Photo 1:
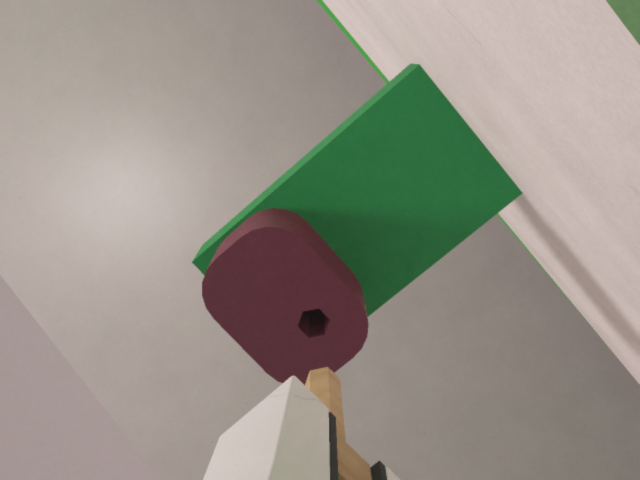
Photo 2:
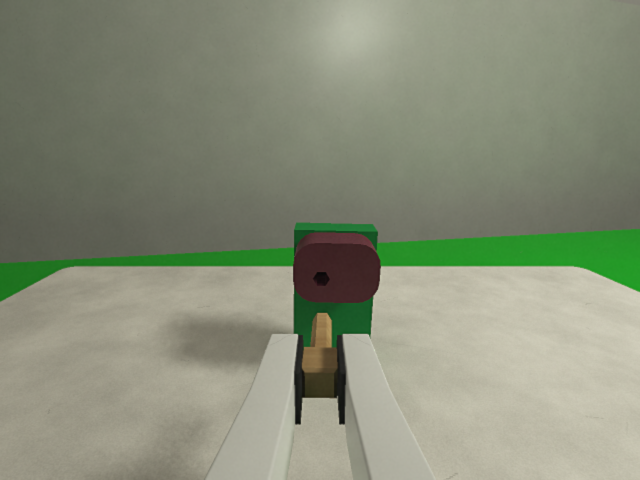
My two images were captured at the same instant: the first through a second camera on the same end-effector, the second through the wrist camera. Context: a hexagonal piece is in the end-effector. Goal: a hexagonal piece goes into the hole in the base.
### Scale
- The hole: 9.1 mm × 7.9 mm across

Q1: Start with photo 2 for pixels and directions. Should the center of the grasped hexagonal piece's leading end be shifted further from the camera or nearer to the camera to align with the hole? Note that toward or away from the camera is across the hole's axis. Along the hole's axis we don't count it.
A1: Nearer
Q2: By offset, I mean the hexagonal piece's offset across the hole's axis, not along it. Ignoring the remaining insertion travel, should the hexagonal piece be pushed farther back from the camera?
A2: No.
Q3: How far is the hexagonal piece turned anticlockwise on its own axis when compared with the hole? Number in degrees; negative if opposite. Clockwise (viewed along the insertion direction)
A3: 1
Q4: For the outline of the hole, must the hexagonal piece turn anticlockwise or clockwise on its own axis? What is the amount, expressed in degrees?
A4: 1 degree clockwise
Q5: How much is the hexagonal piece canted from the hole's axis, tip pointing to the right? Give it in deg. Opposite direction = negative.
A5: 1
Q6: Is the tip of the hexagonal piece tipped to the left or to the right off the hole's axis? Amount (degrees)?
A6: 1 degree right
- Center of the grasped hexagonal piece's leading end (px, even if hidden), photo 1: (322, 381)
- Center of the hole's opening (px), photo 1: (313, 323)
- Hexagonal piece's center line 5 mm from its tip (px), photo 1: (322, 393)
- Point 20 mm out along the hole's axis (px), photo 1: (313, 354)
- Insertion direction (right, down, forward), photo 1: [0.00, -0.27, 0.96]
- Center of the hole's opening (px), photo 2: (321, 278)
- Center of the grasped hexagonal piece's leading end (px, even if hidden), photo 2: (322, 319)
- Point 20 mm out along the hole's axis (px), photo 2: (321, 294)
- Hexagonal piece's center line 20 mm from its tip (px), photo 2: (321, 345)
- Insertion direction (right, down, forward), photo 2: [0.00, -0.27, 0.96]
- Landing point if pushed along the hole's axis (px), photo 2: (321, 284)
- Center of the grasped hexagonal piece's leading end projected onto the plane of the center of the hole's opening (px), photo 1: (321, 315)
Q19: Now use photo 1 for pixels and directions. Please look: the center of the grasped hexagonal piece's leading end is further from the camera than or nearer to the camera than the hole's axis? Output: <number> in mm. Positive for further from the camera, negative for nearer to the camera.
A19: -2.3
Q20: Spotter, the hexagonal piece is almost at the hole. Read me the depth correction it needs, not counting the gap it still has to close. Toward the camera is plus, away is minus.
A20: -2.3 mm
